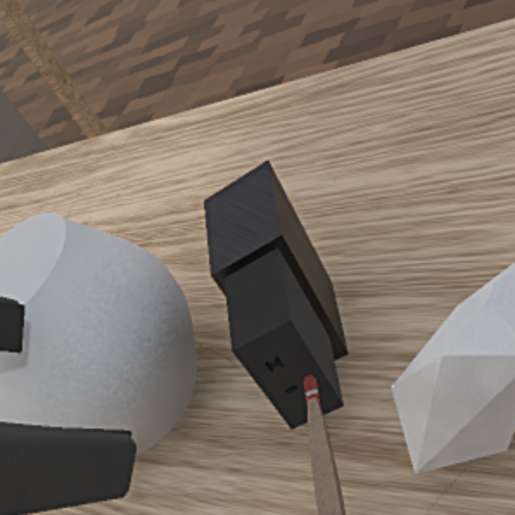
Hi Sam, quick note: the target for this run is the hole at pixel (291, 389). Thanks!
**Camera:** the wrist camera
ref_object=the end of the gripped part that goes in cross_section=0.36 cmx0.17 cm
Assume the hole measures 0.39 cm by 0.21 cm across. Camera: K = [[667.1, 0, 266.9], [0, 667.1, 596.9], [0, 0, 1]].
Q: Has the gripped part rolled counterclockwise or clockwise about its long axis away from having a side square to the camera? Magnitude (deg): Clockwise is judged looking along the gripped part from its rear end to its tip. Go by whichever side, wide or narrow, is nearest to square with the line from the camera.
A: Hard to tell from this view: probably between 24° clockwise and 21° counterclockwise. A closer look or another angle would help.
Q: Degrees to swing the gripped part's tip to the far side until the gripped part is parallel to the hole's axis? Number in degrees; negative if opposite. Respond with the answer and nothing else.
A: 4
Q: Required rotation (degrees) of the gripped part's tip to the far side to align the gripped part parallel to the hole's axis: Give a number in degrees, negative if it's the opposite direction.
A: 4
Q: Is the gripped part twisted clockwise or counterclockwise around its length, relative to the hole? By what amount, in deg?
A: Can't tell exactly from this view: somewhere between 25° clockwise and 20° counterclockwise. A closer look or another angle would help.
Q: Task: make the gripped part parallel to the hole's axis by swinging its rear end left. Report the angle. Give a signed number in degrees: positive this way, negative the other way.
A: -1
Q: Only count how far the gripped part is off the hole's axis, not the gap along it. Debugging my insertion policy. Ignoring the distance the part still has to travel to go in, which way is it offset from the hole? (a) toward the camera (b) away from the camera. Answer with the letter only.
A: a
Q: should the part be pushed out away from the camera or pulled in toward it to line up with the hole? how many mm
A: pushed out away from the camera, 8 mm
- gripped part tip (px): (309, 377)
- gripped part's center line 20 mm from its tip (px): (318, 434)
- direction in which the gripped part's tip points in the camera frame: [-0.10, -0.90, 0.42]
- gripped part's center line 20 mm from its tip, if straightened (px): (318, 430)
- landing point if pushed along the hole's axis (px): (306, 363)
